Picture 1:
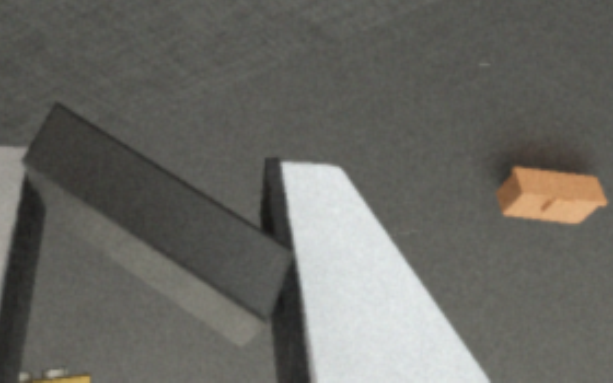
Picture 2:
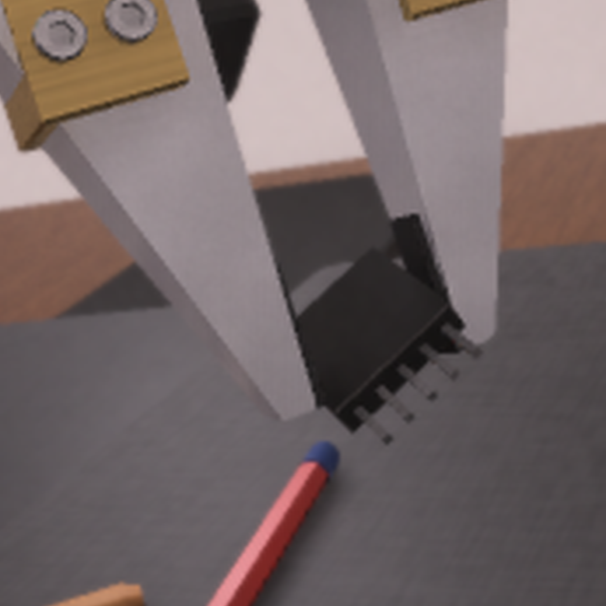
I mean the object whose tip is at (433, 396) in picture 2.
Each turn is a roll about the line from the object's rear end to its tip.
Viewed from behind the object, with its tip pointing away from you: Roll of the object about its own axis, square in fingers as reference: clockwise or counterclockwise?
clockwise
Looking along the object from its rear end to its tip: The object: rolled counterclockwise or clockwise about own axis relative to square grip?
clockwise
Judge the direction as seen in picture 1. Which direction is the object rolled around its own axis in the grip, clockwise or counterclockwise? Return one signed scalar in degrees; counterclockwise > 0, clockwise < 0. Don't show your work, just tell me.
-27
